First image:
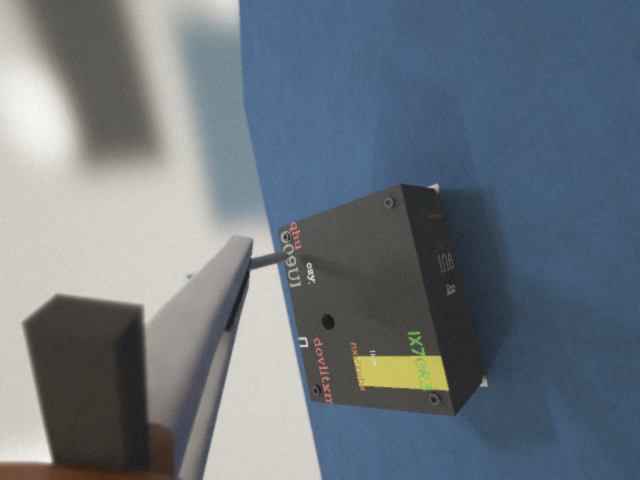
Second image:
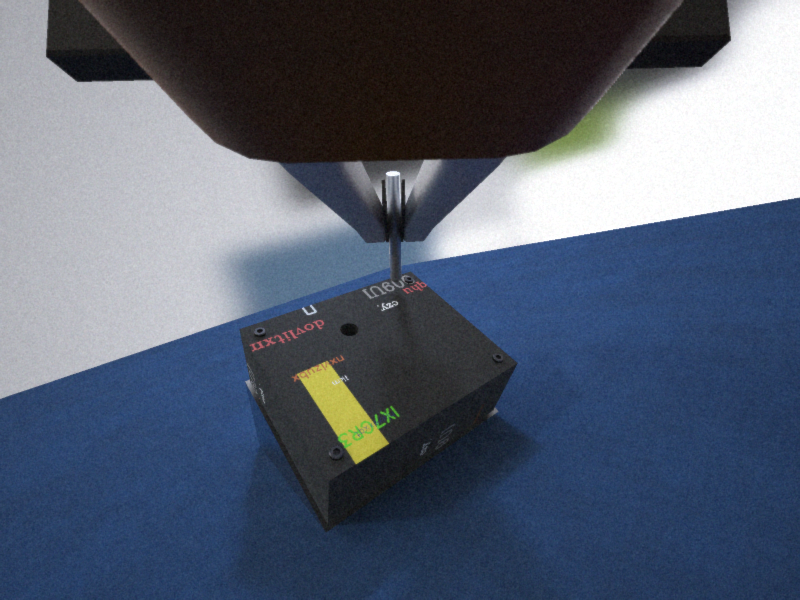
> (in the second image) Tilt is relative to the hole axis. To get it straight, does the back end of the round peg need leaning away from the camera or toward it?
Toward the camera
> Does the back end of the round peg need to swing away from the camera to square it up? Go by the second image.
No
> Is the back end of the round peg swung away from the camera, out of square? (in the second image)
Yes
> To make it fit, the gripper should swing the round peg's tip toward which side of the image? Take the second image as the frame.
Left
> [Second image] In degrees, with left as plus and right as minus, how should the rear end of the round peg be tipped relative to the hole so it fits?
-9°
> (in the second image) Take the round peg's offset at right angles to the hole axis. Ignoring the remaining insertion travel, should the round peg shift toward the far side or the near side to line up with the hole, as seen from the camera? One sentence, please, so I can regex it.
It should shift toward the near side.
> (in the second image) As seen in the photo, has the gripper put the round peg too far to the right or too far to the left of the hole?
It has put it too far to the right.
